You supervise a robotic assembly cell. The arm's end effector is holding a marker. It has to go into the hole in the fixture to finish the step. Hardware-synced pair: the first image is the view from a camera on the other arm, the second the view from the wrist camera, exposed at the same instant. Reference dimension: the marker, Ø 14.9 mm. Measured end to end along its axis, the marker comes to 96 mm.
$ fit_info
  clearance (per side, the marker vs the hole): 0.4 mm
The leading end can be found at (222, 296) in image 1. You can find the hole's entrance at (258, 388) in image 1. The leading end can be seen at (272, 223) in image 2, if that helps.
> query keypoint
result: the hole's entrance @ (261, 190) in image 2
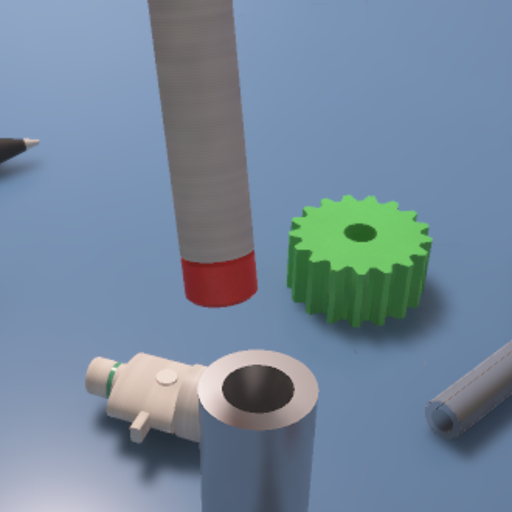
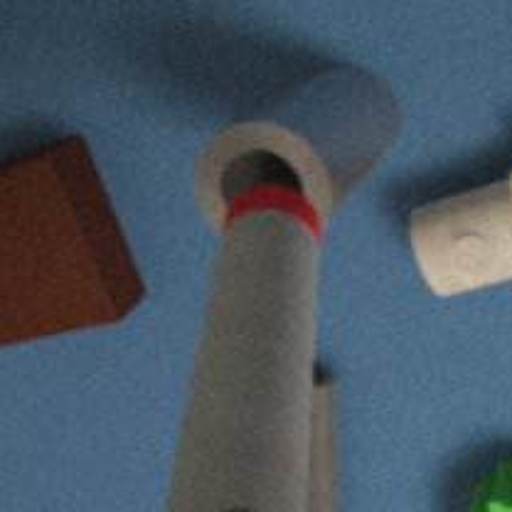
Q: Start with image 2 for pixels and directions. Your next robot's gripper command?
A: Tilt the marker's back end 16 degrees left and 6 degrees up in the image, pivoting on its leading end. Shift the marker 0.92 cm left and 0.23 cm down in the image. Then guide it straight in.
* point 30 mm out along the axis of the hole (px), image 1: (261, 271)
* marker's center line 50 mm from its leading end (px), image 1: (193, 30)
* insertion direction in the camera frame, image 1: [0.00, 0.69, 0.72]
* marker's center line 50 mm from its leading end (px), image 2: (246, 420)
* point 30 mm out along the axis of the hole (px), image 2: (193, 252)
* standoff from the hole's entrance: 2.02 cm
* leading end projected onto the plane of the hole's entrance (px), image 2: (311, 184)
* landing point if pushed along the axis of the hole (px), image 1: (222, 371)
